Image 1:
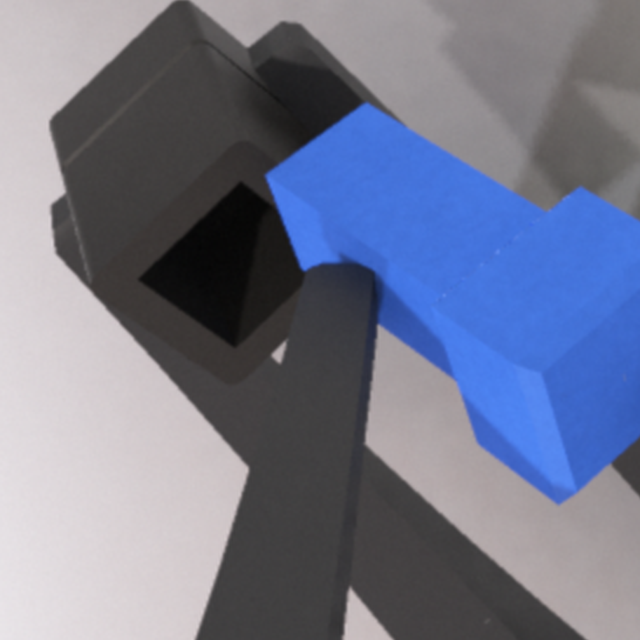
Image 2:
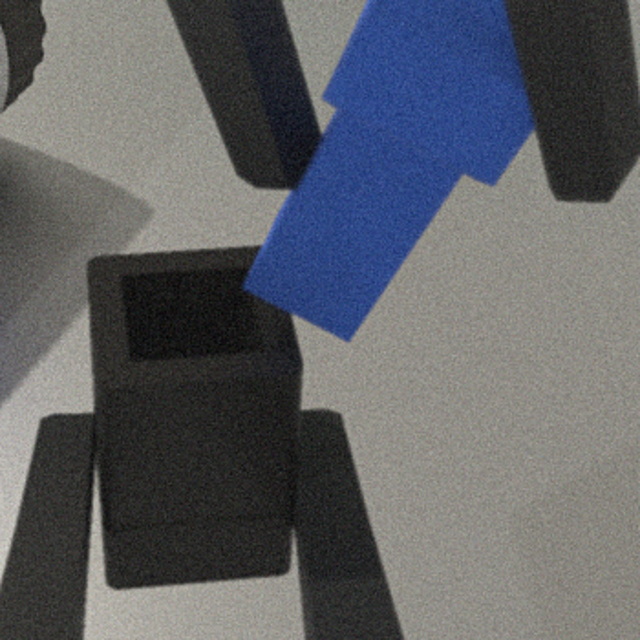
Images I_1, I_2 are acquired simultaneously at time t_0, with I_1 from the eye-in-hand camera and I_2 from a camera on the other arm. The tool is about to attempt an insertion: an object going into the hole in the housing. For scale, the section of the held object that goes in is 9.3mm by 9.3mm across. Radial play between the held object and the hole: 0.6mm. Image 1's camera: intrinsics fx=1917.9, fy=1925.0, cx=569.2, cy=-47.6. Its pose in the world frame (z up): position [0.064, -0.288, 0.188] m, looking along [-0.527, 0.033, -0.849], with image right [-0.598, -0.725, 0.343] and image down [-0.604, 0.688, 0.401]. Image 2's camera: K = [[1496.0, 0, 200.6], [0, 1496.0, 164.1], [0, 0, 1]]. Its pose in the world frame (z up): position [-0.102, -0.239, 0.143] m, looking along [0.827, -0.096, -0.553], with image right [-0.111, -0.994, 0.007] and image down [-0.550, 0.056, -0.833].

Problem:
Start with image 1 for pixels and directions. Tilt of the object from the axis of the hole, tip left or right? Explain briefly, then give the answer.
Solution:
Tip at [332, 184]
30 mm back along its center line: [614, 373]
If it were straight, that would be at [458, 446]
The difference has a component of 175.4 px right
At about 16.39 px/mm, that's 175.4 / 16.39 = 10.7 mm
Its tail end leans asin(10.7 / 30) = 21° that way, so its tip points left
Answer: Left
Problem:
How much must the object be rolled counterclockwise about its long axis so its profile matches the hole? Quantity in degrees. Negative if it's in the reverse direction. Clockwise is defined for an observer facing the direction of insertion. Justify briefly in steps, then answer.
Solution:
Across its tip, its midline runs from [282, 221] to [380, 148]
Matched to the hole, that would run from [294, 237] to [369, 132]
So it's rolled about 25° clockwise
Answer: 25
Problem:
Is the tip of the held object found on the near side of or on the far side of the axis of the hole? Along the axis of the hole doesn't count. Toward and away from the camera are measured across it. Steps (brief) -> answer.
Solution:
Image 1: tip at [332, 184], hole at [238, 266]
Image 2: tip at [311, 278], hole at [190, 312]
Let g be the gap along the axis, d the offset away from image 1's camera, and s the offset to the right in image 1
s ≈ 8.6 mm
In image 1 it looks -3.0 mm out along the axis: 0.59 g + 0.8 d - 0.04 s = -3.0
In image 2 it looks 2.7 mm out along the axis: 0.76 g - 0.62 d - 0.2 s = 2.7
Solving: g = 1.9 mm, d = -4.8 mm
Answer: Near side
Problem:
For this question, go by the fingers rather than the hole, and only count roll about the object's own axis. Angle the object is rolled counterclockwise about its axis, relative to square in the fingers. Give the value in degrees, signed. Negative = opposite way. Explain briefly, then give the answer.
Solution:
Across its tip, its midline runs from [282, 221] to [380, 148]
Square in the fingers, that would run from [279, 206] to [382, 163]
So it's rolled about 17° counterclockwise
Answer: 17
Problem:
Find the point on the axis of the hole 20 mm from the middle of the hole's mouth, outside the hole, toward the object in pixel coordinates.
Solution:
[302, 437]
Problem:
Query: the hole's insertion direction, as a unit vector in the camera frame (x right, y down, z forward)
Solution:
[-0.36, -0.42, 0.83]
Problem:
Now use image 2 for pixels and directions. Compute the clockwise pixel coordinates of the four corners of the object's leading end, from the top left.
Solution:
[276, 216], [376, 267], [347, 344], [241, 289]
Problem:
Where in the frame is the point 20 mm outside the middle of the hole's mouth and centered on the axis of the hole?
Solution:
[191, 101]
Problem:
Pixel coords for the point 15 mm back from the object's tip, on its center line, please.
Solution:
[387, 153]
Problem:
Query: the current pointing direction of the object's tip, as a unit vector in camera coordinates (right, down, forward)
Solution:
[-0.32, 0.66, 0.68]
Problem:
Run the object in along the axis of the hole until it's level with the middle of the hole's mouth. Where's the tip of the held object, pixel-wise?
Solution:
[309, 297]
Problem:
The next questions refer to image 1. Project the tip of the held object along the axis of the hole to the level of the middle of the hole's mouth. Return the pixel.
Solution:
[325, 170]
